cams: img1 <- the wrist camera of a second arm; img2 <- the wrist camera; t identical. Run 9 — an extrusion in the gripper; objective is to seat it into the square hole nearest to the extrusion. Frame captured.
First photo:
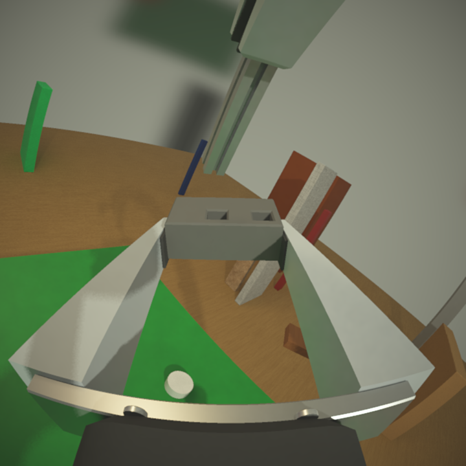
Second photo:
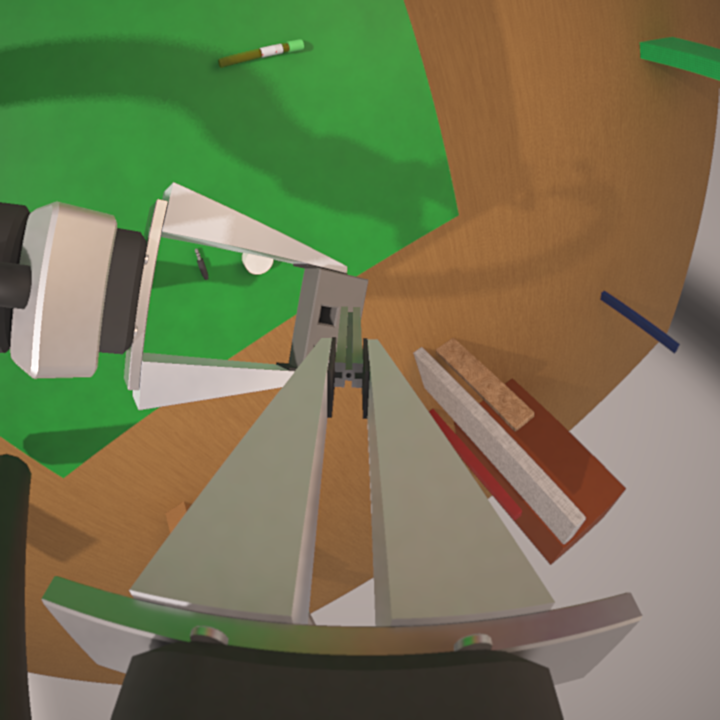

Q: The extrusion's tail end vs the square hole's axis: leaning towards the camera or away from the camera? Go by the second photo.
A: towards

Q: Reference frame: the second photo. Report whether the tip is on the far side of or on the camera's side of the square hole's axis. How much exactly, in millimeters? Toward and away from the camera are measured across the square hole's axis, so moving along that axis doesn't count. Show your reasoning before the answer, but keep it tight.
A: The second photo: tip at [350, 315], square hole at [328, 315]
The first photo: tip at [212, 166], square hole at [217, 214]
Let g be the gap along the axis, d the offset away from the second photo's camera, and s the offset downward in the second photo
s ≈ -2.3 mm
In the second photo it looks 11.3 mm out along the axis: 0.47 g + 0.89 d + 0.01 s = 11.3
In the first photo it looks 22.9 mm out along the axis: 0.89 g + 0.45 d - 0.02 s = 22.9
Solving: g = 26.3 mm, d = -1.1 mm
=> 1.1 mm to the camera's side

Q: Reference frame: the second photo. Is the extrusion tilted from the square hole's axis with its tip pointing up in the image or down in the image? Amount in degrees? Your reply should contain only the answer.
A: 18° up

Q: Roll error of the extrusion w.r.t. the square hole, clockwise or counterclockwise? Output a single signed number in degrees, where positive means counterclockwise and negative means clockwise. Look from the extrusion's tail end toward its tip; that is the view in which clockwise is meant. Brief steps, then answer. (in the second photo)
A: Across its tip, its midline runs from [340, 315] to [359, 316]
Matched to the square hole, that would run from [341, 313] to [359, 318]
So it's rolled about 13° counterclockwise
=> +13

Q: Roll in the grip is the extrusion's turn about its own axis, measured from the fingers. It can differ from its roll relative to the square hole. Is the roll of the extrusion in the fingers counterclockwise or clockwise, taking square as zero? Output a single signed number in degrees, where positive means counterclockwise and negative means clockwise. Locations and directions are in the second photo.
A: 0

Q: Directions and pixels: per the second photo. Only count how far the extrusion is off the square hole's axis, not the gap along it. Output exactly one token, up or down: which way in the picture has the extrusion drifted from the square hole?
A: up

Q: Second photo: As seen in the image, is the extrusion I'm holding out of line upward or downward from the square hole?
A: upward
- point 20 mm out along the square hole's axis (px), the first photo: [217, 178]
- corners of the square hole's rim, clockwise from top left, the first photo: [207, 209], [226, 210], [226, 219], [206, 218]
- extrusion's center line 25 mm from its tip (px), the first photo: [229, 127]
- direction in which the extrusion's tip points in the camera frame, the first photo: [-0.32, 0.49, 0.81]
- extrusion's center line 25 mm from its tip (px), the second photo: [349, 332]
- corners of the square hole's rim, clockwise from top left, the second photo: [322, 305], [337, 308], [334, 325], [318, 323]
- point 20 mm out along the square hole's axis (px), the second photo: [345, 319]
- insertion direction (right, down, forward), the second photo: [-0.50, -0.19, 0.84]
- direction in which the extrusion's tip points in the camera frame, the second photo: [0.01, -0.41, 0.91]
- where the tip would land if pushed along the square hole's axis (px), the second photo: [327, 311]
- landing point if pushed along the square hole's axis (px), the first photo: [212, 214]

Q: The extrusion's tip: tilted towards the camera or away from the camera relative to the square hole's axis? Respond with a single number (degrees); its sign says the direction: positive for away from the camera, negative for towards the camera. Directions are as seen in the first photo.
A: +29

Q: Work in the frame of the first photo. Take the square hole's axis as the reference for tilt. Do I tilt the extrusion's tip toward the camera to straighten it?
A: Yes.
